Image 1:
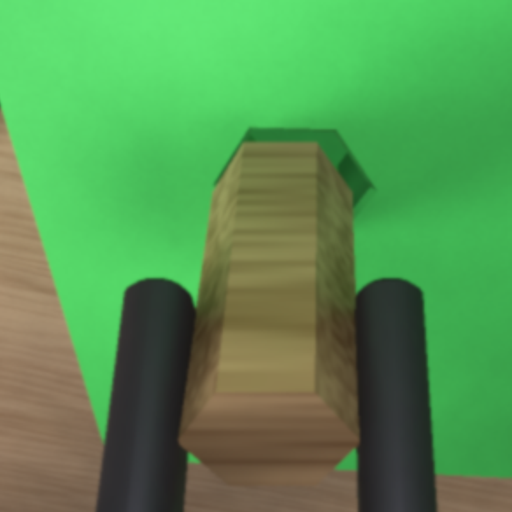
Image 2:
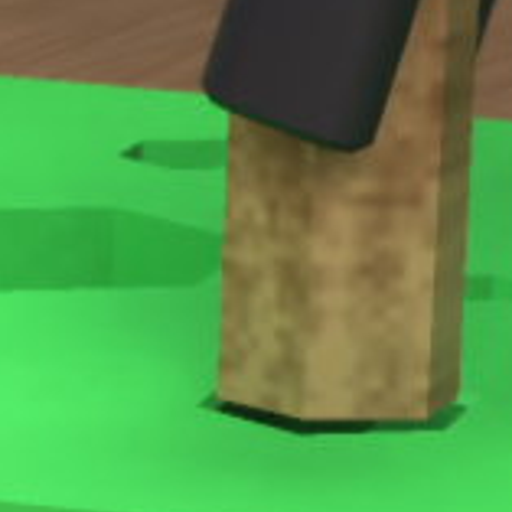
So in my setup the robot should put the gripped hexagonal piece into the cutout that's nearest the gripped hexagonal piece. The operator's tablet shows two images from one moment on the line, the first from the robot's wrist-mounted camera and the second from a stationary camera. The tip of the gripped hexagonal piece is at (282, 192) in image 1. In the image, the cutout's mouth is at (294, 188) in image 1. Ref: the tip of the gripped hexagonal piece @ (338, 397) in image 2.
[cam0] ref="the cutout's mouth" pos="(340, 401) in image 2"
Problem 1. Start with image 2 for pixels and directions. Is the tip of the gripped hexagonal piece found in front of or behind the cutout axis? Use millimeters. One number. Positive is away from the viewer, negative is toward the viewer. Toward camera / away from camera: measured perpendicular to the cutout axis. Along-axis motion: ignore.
-2

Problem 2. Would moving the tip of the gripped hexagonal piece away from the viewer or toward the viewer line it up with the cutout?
away

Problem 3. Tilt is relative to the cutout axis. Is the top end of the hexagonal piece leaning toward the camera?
No

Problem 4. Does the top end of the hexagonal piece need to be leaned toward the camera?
Yes
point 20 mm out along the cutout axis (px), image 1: (282, 280)
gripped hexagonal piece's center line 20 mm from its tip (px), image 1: (277, 285)
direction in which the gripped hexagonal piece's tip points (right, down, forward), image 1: [0.00, -0.70, 0.71]
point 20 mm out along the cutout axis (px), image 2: (347, 168)
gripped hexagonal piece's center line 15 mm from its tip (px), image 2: (346, 221)
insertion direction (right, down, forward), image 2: [-0.04, 0.97, 0.25]
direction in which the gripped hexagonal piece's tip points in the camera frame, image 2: [-0.06, 0.98, 0.20]
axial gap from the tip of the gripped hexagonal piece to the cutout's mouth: 1 mm
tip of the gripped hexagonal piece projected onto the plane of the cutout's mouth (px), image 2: (337, 406)
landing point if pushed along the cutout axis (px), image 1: (282, 189)
